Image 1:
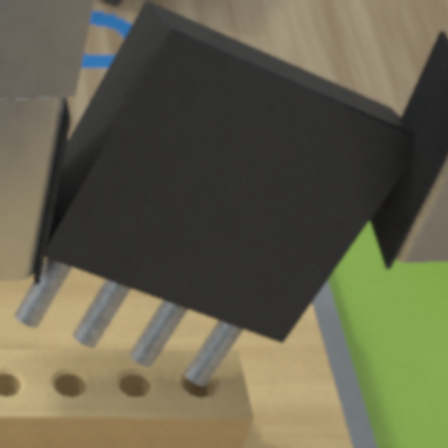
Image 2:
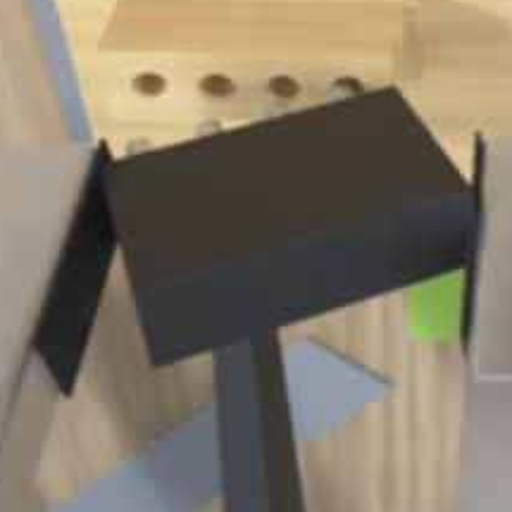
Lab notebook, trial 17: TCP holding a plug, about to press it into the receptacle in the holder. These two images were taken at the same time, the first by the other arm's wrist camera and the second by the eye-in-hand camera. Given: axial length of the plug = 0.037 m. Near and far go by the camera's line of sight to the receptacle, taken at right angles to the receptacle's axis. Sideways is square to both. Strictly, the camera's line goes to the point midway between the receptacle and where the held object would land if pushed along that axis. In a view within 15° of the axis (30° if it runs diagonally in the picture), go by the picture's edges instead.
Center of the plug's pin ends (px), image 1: [112, 349]
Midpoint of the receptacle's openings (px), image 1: [102, 382]
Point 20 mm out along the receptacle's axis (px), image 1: [130, 262]
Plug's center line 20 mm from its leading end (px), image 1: [202, 206]
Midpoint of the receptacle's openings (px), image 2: [250, 89]
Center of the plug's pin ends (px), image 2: [243, 122]
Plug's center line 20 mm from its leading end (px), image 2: [279, 197]
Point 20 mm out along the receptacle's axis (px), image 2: [216, 209]
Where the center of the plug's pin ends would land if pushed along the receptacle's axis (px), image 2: [252, 89]
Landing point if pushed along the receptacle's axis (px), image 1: [104, 382]
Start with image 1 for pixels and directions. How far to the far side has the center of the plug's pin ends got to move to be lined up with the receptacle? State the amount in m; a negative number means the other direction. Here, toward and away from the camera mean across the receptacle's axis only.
-0.0001
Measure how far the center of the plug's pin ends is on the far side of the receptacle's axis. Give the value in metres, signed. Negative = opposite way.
0.0001
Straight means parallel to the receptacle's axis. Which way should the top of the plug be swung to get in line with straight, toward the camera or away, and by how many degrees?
Toward the camera, 23°
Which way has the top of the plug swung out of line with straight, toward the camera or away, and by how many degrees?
Away from the camera, 23°
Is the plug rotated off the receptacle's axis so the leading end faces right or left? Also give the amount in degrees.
18 deg left
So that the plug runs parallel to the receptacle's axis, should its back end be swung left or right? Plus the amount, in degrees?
18 deg left
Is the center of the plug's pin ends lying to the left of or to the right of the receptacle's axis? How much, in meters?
0.0002 m right
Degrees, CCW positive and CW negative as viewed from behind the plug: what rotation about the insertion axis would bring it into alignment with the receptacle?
-3°
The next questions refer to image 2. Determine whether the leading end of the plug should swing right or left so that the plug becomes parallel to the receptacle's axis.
Right
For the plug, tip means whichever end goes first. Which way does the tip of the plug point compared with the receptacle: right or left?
Left
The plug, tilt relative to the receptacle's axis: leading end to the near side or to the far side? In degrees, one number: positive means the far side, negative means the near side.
24
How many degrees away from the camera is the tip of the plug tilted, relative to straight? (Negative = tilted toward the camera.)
24°
